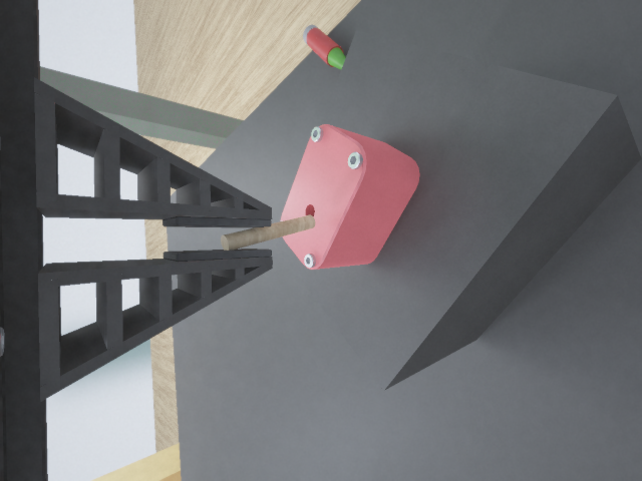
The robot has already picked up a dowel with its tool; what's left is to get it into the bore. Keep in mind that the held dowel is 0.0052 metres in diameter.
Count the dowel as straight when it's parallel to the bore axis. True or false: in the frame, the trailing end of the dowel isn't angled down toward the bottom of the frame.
False

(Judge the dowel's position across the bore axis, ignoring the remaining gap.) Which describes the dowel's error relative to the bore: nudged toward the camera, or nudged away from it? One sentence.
It's nudged toward the camera.

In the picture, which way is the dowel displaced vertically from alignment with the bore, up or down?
Down

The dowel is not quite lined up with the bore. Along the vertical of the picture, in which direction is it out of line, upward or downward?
Downward
